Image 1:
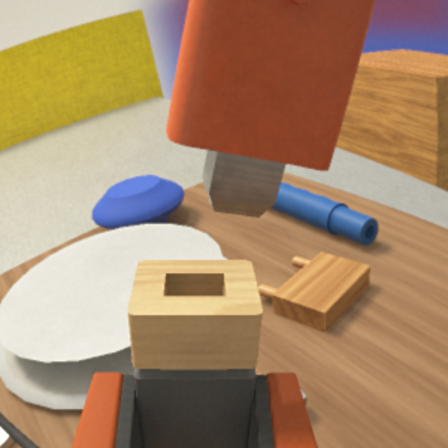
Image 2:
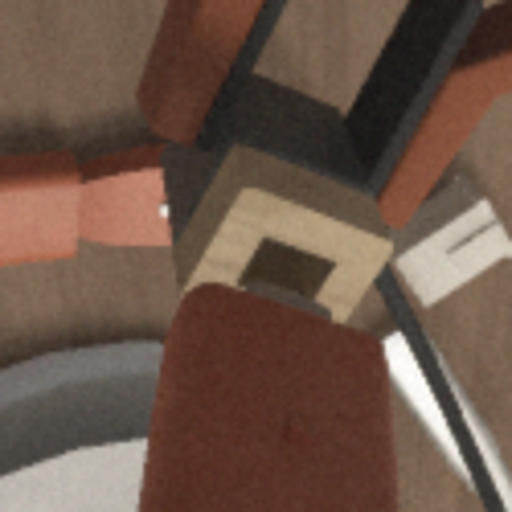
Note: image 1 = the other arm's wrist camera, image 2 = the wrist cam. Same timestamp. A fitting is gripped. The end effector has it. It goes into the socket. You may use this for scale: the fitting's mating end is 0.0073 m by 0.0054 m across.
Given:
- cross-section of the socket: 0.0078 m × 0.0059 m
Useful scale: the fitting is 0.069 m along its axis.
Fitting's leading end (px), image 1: (233, 208)
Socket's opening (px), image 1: (194, 284)
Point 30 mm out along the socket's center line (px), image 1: (195, 38)
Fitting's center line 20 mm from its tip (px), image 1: (274, 30)
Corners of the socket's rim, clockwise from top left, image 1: (165, 273), (224, 273), (226, 296), (163, 296)
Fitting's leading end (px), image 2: (277, 307)
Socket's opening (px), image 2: (286, 273)
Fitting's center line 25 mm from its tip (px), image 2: (270, 497)
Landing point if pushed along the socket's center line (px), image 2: (260, 235)
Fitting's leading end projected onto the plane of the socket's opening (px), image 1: (229, 295)

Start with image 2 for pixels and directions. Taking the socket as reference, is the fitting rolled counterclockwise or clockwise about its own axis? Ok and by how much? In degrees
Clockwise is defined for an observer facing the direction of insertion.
Counterclockwise, 7 deg

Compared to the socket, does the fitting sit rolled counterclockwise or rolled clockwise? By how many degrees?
Counterclockwise, 7 deg

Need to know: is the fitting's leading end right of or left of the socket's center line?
Left

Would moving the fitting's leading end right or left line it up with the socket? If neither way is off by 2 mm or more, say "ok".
ok

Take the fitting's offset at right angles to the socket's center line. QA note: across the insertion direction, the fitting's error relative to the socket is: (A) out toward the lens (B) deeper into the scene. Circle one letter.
A

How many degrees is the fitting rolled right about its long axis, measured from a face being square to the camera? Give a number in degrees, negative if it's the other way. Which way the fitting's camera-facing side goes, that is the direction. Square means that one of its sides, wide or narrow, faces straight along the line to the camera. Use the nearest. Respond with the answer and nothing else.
19

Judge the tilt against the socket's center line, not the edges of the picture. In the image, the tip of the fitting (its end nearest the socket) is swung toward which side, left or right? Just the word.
right

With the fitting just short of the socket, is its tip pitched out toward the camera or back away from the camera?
Back away from the camera

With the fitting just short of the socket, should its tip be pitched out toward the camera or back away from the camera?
Out toward the camera
